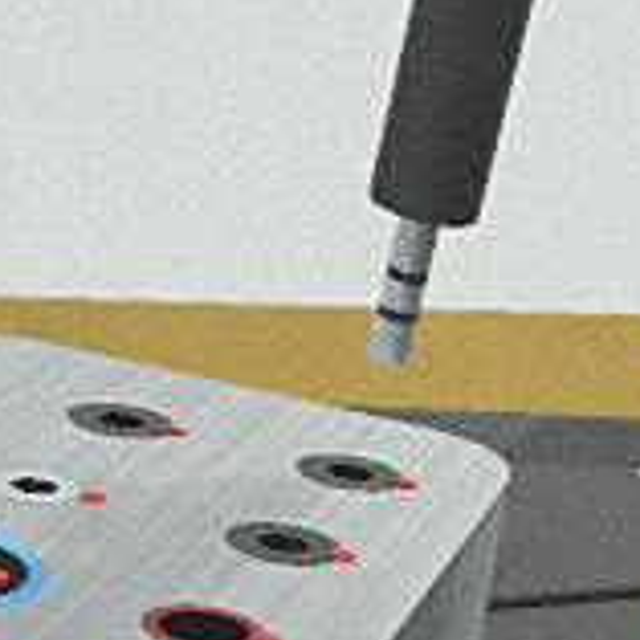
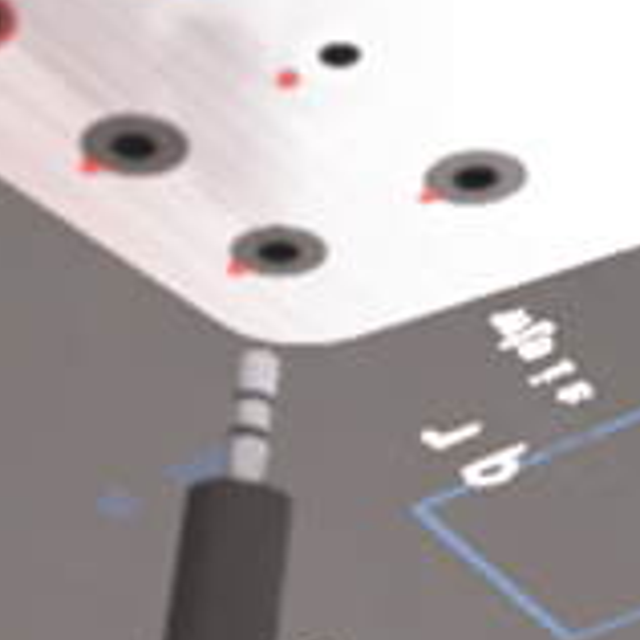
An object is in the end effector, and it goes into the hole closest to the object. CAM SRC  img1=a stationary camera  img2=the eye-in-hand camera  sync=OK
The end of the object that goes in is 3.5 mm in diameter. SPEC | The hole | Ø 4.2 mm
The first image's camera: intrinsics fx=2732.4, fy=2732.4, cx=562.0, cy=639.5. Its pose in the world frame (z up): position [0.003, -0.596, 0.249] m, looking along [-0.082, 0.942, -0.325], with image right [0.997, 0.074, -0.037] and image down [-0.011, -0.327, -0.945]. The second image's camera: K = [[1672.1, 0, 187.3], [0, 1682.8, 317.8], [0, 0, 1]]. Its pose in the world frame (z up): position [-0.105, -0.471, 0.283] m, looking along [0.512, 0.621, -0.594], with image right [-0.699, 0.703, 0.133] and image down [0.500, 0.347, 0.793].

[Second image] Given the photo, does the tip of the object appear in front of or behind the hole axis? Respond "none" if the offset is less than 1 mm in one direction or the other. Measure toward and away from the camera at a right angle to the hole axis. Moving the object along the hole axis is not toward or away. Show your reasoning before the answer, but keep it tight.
The second image: tip at [260, 356], hole at [278, 251]
The first image: tip at [386, 361], hole at [350, 473]
Let g be the gap along the axis, d the offset away from the second image's camera, and s the offset to the right in the second image
s ≈ -1.6 mm
In the second image it looks 9.3 mm out along the axis: 0.85 g + 0.52 d = 9.3
In the first image it looks 1.5 mm across the axis (right is positive): 0.75 d - 0.66 s = 1.5
Solving: g = 10.6 mm, d = 0.6 mm
Final answer: none
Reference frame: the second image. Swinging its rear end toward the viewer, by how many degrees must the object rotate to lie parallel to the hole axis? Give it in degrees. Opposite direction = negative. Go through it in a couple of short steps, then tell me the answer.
Tip at [260, 356]
20 mm back along its center line: [230, 565]
If it were straight, that would be at [257, 567]
The difference has a component of 0.1 px away from the viewer
At about 4.29 px/mm, that's 0.1 / 4.29 = 0.0 mm
Its rear end leans asin(0.0 / 20) = 0° that way
Final answer: 0
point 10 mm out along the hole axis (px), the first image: [367, 362]
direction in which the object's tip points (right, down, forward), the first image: [-0.25, 0.87, 0.42]
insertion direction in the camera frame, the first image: [-0.17, 0.92, 0.36]
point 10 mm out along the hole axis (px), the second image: [278, 347]
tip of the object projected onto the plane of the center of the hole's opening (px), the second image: [261, 255]
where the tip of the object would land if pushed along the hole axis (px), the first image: [367, 478]
